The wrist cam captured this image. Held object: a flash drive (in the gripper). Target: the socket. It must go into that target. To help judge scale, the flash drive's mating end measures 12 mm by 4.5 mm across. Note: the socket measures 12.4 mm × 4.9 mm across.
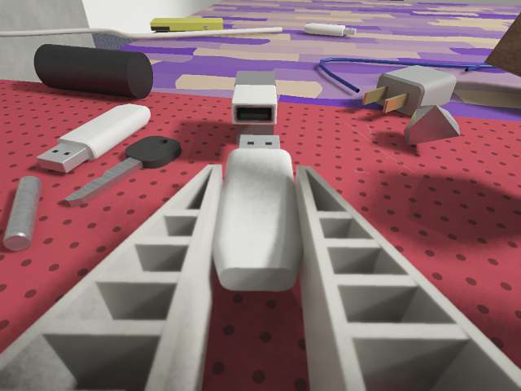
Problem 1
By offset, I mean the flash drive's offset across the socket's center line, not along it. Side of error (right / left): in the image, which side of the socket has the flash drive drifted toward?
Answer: Right
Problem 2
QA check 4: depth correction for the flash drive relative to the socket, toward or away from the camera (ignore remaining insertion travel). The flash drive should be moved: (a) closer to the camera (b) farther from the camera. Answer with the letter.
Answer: a
